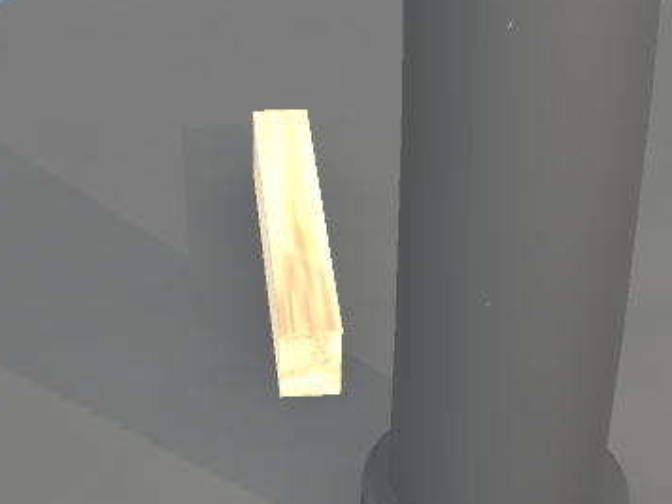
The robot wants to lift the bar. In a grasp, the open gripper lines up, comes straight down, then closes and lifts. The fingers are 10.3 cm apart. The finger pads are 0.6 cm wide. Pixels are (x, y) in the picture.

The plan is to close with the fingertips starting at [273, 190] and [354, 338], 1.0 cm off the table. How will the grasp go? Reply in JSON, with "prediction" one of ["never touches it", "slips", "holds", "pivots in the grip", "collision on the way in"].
{"prediction": "collision on the way in"}
